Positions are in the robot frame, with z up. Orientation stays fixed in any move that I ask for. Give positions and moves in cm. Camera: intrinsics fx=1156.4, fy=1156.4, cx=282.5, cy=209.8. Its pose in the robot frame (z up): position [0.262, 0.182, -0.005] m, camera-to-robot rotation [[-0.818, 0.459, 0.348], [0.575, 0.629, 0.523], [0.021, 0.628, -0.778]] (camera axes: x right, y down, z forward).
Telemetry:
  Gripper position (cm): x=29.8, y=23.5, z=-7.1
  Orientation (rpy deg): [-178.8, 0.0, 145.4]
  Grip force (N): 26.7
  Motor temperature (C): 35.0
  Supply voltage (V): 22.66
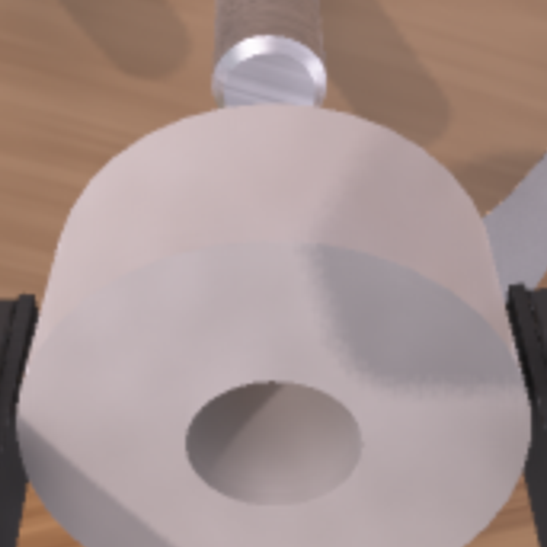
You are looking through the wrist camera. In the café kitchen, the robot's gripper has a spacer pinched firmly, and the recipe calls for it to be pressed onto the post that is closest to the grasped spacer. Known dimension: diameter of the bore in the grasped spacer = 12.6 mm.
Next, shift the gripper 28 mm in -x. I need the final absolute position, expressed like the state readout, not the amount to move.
x=27.0, y=23.5, z=-7.1
